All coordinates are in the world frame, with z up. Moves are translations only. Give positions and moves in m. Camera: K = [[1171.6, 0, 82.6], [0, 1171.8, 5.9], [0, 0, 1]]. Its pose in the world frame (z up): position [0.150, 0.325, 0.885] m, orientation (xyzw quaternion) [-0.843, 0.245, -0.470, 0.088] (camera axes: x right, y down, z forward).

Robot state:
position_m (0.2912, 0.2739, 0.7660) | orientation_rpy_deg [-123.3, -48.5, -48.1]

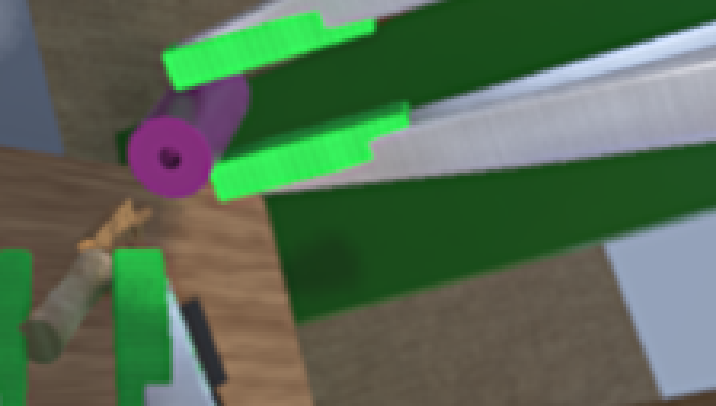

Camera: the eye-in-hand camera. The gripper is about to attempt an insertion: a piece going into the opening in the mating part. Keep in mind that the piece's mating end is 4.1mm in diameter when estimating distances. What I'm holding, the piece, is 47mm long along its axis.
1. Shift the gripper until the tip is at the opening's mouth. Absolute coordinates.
(0.3053, 0.2773, 0.7675)
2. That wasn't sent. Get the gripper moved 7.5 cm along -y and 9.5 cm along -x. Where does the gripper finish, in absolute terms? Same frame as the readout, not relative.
(0.1962, 0.1989, 0.7660)
